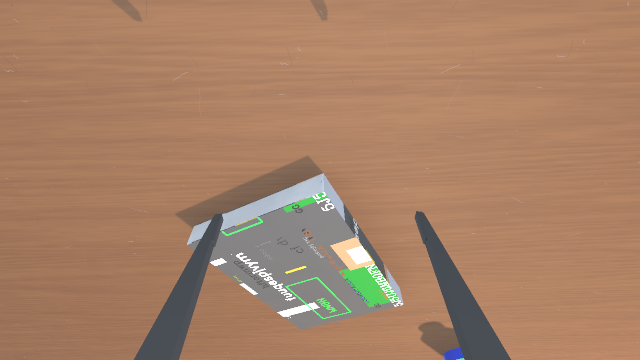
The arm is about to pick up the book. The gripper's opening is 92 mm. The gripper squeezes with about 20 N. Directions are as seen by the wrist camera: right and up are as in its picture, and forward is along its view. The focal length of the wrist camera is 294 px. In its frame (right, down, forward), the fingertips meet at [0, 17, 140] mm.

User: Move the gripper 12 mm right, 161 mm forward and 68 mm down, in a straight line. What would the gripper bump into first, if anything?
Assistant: The book

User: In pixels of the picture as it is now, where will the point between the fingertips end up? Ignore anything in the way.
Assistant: [331, 262]

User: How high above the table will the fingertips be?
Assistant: 4 mm
